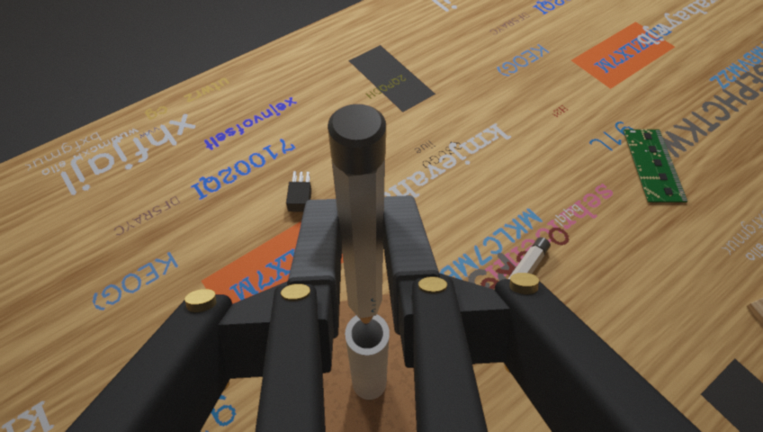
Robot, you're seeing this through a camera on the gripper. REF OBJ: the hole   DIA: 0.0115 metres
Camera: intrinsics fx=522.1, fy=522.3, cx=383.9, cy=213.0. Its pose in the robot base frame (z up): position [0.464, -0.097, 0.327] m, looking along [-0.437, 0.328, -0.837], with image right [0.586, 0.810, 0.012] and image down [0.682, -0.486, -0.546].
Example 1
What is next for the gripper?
It's lined up and straight, so slide it straight in.
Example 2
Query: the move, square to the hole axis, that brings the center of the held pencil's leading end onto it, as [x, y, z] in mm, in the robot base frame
[0.0, 0.2, 0.0]
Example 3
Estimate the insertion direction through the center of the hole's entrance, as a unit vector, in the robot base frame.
[0.00, 0.00, -1.00]
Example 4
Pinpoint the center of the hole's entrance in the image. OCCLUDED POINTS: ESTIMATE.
[367, 333]
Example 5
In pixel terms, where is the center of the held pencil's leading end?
[366, 323]
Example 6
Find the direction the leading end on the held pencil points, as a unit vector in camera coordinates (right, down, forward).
[-0.01, 0.55, 0.84]
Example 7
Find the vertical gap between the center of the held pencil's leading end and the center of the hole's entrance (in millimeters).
9.4
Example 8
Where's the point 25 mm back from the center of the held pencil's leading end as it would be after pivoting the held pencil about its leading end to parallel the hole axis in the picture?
[364, 293]
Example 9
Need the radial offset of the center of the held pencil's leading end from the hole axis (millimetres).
0.2
